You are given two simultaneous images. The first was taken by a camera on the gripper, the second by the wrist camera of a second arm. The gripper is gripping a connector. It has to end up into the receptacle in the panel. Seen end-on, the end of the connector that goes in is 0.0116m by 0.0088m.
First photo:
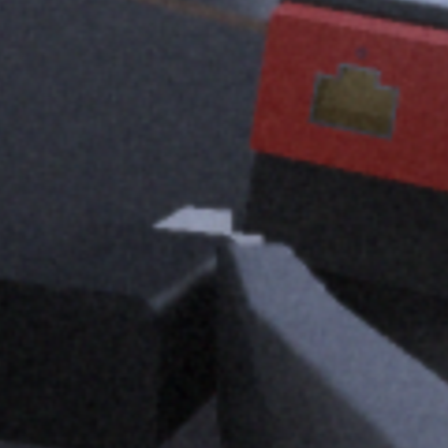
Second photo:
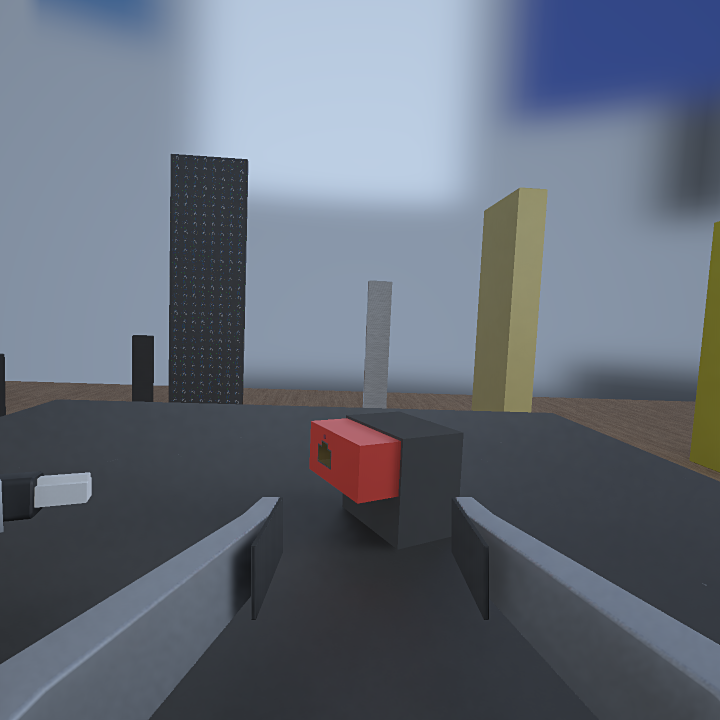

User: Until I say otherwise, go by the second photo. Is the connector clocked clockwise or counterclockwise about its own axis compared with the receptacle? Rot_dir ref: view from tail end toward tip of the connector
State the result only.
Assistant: Counterclockwise

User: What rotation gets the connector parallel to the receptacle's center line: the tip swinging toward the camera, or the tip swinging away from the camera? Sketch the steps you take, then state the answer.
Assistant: If it were straight, the connector would be seen about 90° from end-on
It's seen about 97° from end-on
Its tail end leans 97 - 90 = 7° away from the camera, so its tip points toward the camera
So: Away

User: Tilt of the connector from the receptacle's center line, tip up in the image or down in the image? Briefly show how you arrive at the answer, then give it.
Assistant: Tip at x=89, y=489
20 mm back along its center line: x=20, y=495
If it were straight, that would be at x=18, y=498
The difference has a component of 2.4 px up in the image
At about 3.13 px/mm, that's 2.4 / 3.13 = 0.8 mm
Its tail end leans asin(0.8 / 20) = 2° that way, so its tip points down in the image
So: Down

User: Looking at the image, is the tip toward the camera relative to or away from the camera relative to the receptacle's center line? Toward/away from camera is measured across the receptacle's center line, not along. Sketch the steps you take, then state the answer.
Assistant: Tip at x=89, y=489, receptacle at x=324, y=456
Gap along the axis ≈ 86.9 mm
Pushed straight in, it lands at x=317, y=461
Its miss has a component of 7.2 px away from the camera
Scale that way ≈ 0.97 px/mm
Offset = 7.2 / 0.97 = 7.4 mm
So: Away
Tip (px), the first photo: x=209, y=262
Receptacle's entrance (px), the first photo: x=353, y=105
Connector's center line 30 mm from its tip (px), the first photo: x=104, y=338
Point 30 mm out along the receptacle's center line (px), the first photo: x=333, y=139
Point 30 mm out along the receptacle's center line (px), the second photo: x=255, y=464
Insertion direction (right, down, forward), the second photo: [0.87, 0.00, 0.50]
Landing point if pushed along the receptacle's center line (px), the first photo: x=308, y=124
